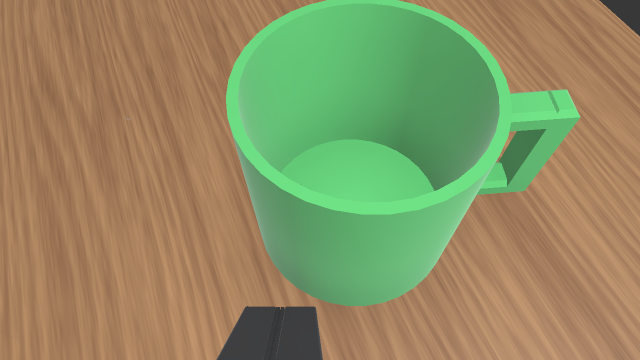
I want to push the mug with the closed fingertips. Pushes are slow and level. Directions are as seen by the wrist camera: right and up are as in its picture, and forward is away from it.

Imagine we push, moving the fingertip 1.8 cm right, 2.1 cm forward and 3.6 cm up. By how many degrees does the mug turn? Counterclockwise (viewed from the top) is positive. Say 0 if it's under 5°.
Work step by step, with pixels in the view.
The push goes from (280, 327) to (347, 183).
In the view, it goes mostly up.
The center of mass is at (372, 172). Projected to the push's height, it's at (381, 117).
The push's line passes through the center of mass.
Pushing up, through the center of mass, slides it with almost no turn.
Answer: 0

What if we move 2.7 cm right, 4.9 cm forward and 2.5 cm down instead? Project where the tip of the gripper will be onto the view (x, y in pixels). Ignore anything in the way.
(367, 351)

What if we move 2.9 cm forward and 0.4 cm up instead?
(288, 283)

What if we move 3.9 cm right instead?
(436, 327)

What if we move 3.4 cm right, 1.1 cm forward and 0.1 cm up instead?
(409, 309)

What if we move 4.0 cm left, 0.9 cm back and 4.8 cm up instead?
(102, 129)

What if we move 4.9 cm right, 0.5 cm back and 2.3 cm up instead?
(483, 238)

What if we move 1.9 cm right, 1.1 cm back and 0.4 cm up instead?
(360, 326)
